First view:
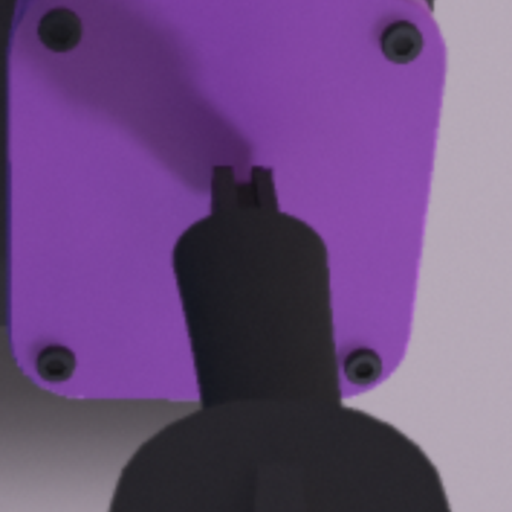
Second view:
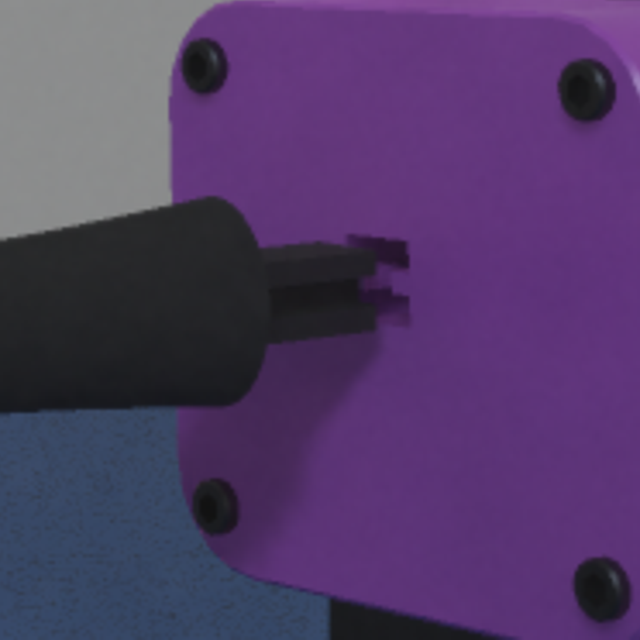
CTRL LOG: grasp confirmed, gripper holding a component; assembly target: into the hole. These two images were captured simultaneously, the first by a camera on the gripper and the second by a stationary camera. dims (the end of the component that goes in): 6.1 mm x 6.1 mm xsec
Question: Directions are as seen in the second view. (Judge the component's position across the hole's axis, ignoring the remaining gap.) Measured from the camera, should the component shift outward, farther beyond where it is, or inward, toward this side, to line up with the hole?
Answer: Inward
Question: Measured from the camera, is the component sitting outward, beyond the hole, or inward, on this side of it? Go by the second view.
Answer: Outward
